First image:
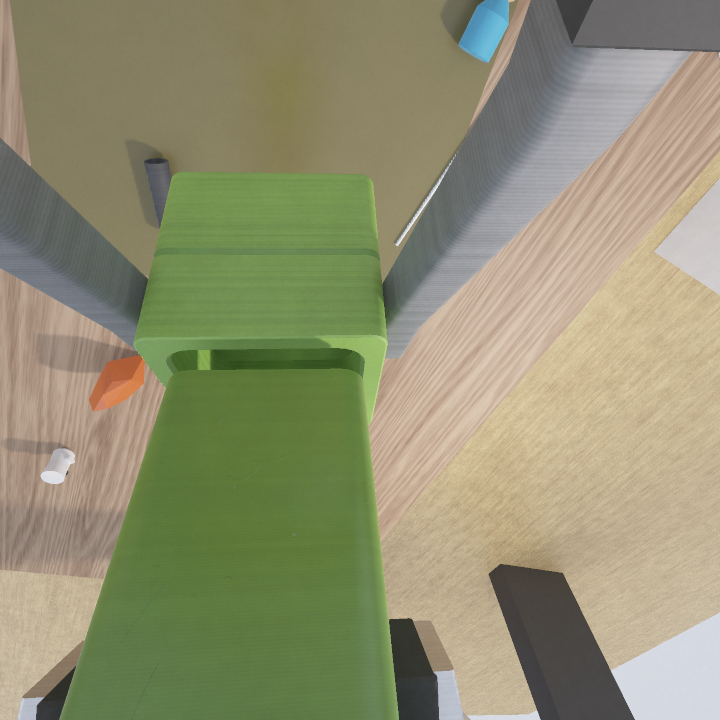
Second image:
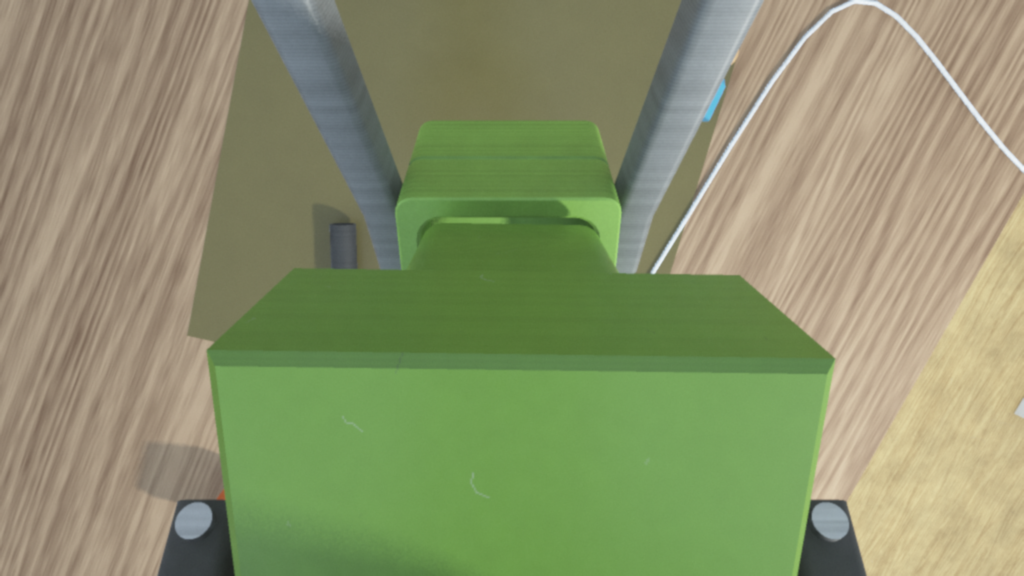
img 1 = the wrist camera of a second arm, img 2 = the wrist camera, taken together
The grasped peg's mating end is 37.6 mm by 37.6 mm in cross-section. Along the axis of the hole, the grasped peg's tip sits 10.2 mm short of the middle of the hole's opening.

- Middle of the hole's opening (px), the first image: (275, 392)
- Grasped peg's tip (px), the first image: (273, 430)
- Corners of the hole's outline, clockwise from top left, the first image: (162, 352), (362, 349), (354, 420), (210, 424)
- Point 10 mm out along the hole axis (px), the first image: (273, 433)
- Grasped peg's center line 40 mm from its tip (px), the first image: (256, 643)
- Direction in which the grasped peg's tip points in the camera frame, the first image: [-0.07, -0.70, 0.71]
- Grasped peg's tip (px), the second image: (510, 309)
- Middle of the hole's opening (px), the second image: (508, 293)
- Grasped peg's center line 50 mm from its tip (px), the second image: (512, 425)
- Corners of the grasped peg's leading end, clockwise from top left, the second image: (420, 222), (602, 225), (592, 390), (424, 387)
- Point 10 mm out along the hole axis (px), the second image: (508, 319)
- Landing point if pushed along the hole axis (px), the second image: (510, 283)
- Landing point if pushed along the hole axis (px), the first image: (275, 387)

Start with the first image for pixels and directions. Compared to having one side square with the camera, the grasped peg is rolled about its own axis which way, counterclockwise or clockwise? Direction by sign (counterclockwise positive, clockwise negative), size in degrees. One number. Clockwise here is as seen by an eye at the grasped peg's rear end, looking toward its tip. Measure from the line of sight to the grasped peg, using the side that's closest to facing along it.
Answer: 7.2

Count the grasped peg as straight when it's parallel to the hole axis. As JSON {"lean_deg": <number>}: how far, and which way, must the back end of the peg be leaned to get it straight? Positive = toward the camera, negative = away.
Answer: {"lean_deg": -16.4}

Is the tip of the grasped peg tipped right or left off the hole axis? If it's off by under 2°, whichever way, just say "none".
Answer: none

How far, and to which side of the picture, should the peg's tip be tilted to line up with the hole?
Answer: 1.6° to the left

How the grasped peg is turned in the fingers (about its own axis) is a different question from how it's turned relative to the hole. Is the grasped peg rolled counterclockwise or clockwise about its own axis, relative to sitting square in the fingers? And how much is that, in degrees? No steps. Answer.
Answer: Clockwise, 1.1°

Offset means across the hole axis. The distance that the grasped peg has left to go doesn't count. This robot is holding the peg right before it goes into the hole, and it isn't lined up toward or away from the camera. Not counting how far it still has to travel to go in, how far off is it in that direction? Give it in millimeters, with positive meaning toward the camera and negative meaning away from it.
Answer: +2.8 mm

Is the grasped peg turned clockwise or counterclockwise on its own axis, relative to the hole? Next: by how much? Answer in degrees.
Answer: Clockwise, 1.2°

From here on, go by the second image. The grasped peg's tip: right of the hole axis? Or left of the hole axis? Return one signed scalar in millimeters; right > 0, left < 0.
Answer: 0.4

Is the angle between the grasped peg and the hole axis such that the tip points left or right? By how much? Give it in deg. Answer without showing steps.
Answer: Left, 0.4°
